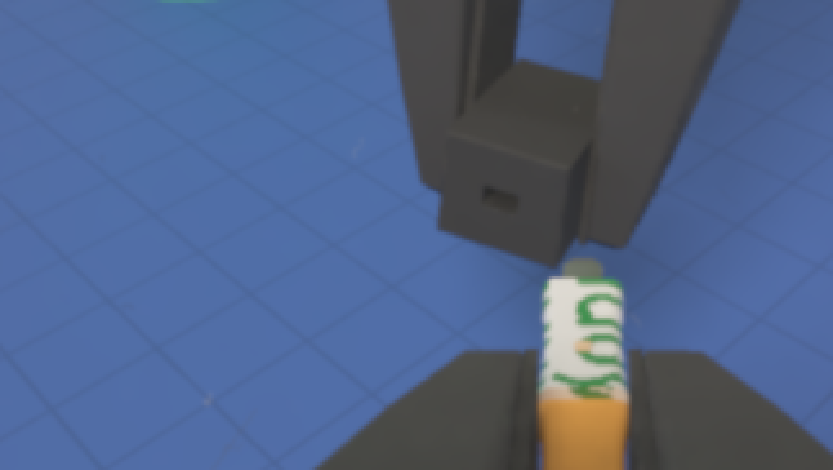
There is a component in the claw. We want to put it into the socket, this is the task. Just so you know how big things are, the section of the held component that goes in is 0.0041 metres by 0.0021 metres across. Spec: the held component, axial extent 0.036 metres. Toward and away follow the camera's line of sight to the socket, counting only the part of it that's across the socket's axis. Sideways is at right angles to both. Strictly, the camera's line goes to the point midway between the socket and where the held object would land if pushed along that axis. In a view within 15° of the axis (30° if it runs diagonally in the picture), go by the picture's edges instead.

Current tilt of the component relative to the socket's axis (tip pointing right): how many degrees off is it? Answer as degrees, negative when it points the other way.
-16.4
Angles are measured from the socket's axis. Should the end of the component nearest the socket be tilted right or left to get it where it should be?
right
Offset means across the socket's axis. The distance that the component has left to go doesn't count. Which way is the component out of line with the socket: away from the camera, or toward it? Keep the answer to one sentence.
It is out of line toward the camera.
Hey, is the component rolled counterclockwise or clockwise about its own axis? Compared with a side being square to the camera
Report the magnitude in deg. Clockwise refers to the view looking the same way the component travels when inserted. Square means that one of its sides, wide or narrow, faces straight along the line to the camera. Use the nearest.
0.0°
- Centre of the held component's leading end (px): [582, 262]
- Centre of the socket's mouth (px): [500, 201]
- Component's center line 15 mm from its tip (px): [583, 354]
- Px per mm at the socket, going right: 8.3
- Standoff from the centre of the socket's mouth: 15.2 mm
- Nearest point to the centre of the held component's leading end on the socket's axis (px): [445, 267]
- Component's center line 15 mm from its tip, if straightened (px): [529, 347]
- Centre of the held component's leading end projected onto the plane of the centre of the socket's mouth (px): [626, 192]
